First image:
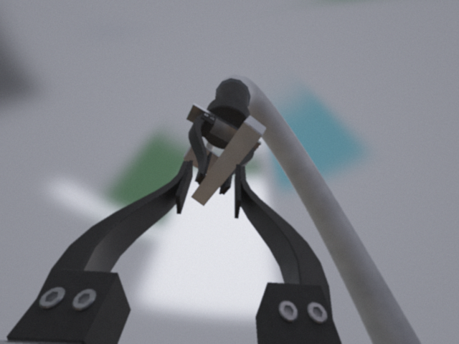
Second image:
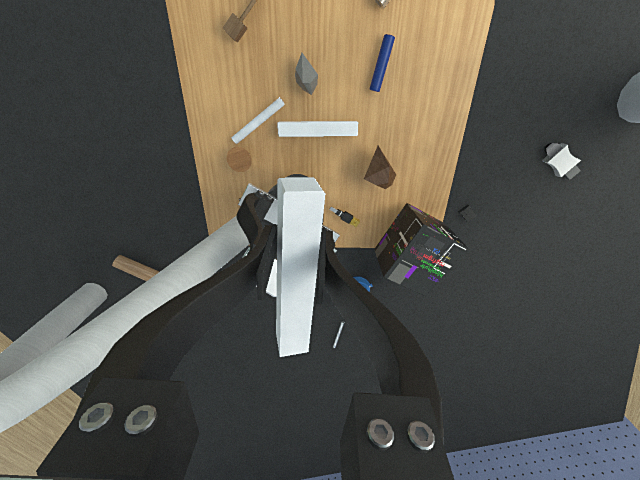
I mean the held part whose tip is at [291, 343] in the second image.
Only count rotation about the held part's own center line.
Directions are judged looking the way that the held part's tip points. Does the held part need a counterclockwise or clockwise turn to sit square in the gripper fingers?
clockwise

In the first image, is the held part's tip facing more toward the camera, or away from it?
toward
